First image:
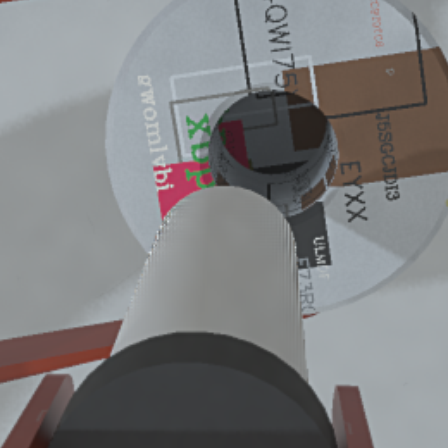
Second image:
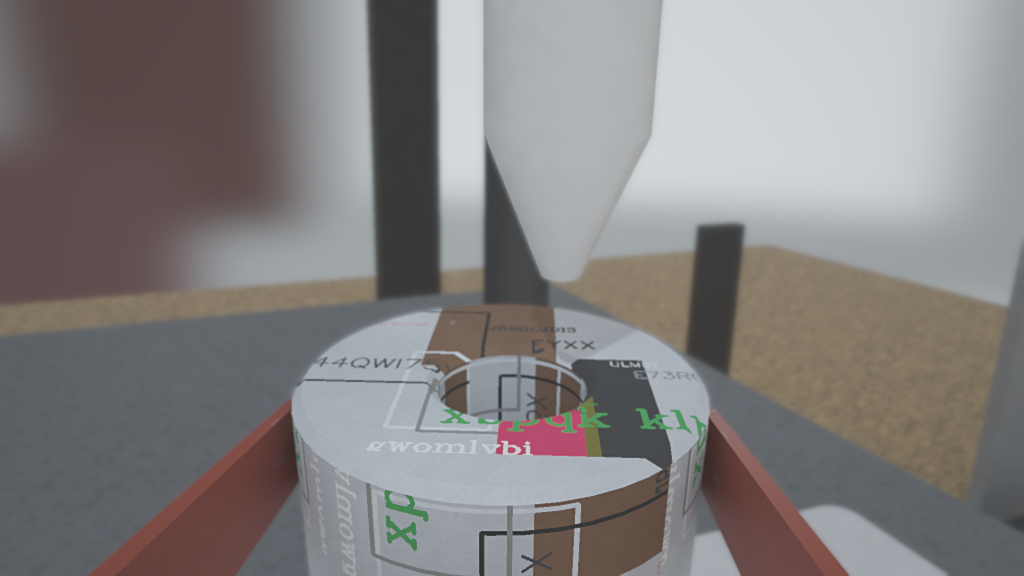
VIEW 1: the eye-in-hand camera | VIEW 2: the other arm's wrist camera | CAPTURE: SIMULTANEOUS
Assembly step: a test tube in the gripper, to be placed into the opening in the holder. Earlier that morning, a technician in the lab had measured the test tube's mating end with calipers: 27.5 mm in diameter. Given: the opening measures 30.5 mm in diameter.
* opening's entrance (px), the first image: [273, 156]
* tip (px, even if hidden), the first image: [229, 224]
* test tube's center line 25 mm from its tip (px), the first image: [224, 256]
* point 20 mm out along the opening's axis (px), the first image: [273, 172]
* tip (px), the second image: [560, 275]
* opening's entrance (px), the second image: [511, 377]
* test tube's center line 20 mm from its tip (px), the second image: [565, 161]
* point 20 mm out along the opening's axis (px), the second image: [512, 284]
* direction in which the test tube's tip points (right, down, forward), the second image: [-0.02, 0.95, 0.33]
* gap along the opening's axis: 25.5 mm
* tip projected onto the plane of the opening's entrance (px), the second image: [556, 404]
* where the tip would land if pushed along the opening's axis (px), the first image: [232, 199]

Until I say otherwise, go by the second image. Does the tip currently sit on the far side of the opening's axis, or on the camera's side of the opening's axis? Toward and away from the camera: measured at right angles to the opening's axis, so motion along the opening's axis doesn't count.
camera's side

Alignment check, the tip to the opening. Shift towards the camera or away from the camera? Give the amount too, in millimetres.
10.8 mm away
